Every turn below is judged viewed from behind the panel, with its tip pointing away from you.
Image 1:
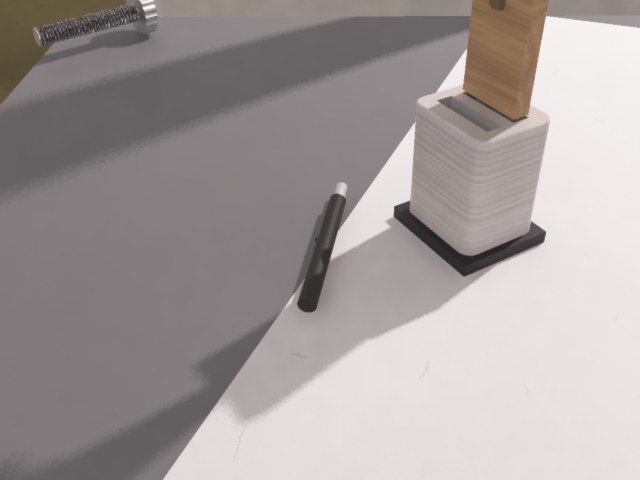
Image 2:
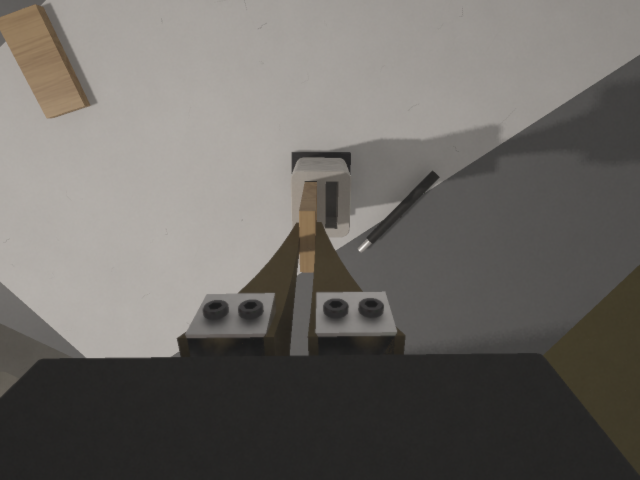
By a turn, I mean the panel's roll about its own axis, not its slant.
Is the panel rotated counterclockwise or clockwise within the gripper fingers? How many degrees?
1° clockwise
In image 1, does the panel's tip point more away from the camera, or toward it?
Away
